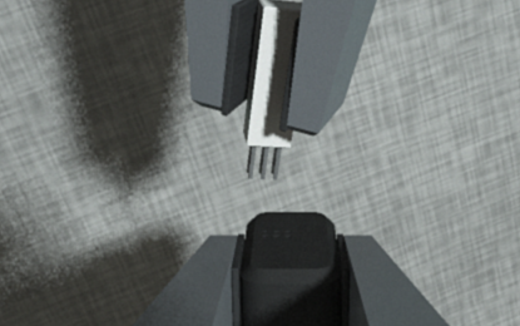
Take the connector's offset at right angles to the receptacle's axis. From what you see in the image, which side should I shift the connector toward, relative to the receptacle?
The right
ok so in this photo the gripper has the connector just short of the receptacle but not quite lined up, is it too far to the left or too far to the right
too far to the left
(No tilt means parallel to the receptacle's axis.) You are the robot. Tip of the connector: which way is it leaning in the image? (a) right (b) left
b
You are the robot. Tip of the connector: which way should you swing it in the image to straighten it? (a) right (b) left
a
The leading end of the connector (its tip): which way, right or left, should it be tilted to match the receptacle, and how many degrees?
Right, 8°
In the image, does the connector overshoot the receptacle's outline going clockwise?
No.
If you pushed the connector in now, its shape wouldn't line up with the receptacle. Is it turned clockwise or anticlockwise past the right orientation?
It's turned anticlockwise past it.
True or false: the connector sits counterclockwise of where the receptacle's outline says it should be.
True.
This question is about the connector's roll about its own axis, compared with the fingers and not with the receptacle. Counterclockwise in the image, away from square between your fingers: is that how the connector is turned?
Yes
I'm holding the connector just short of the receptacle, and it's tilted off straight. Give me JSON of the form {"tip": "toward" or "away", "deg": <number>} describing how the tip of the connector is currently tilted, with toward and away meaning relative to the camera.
{"tip": "away", "deg": 9}
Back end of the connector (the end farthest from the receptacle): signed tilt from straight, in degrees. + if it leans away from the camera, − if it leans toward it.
-9°
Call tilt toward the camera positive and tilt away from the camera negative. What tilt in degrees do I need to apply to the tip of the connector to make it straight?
+9°
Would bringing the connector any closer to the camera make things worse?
Yes
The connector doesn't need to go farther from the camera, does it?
Yes, it does.
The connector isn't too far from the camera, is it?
No, it isn't.
